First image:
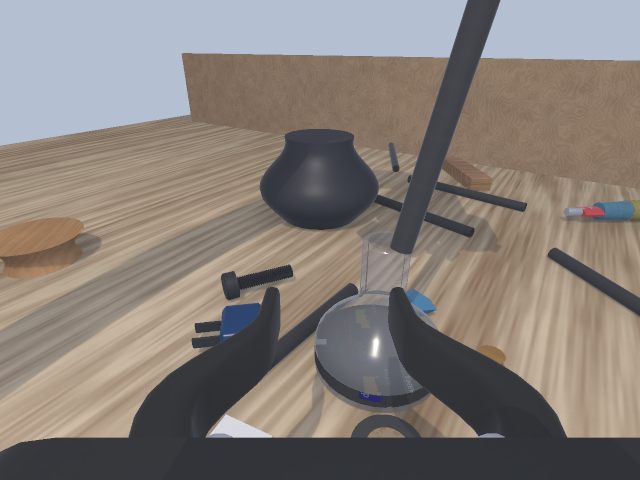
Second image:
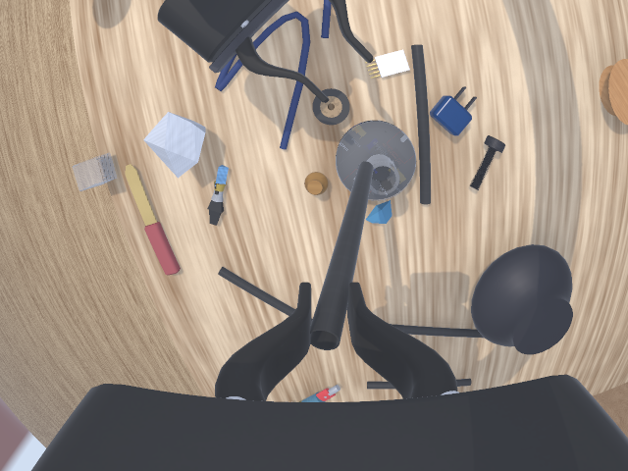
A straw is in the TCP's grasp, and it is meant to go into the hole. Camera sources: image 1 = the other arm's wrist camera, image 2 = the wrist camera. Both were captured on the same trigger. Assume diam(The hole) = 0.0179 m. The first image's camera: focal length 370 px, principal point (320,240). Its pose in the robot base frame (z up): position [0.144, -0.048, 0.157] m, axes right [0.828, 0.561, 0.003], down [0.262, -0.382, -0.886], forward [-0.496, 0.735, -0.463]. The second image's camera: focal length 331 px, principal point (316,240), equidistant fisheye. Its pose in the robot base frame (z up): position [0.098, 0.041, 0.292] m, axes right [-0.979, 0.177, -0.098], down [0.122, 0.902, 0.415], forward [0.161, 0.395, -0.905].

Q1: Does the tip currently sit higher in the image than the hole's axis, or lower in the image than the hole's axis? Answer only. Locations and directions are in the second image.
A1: Higher
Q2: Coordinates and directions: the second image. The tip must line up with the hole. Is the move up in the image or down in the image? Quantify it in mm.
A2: Down, 7.4 mm
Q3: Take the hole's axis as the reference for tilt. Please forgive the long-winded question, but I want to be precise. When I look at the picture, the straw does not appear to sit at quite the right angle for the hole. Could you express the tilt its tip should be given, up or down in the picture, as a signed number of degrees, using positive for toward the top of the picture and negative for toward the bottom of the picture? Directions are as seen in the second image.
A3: -9°
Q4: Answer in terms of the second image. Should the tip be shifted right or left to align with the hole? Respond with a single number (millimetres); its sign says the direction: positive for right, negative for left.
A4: 12.0
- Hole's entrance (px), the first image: (387,241)
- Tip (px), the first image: (401,248)
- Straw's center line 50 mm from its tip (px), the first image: (439,132)
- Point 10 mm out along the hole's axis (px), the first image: (389,221)
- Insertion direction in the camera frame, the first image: [0.00, 0.89, 0.46]
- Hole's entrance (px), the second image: (382,179)
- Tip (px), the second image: (365,168)
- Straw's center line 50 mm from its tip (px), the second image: (357,202)
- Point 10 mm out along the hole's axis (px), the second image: (384,182)
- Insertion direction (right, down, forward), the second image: [0.10, -0.41, 0.90]
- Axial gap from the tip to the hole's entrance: 3.6 mm
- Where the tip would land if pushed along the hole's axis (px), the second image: (365,167)
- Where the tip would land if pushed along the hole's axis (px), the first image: (400,255)
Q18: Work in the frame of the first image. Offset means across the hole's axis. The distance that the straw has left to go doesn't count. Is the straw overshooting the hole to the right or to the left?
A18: right
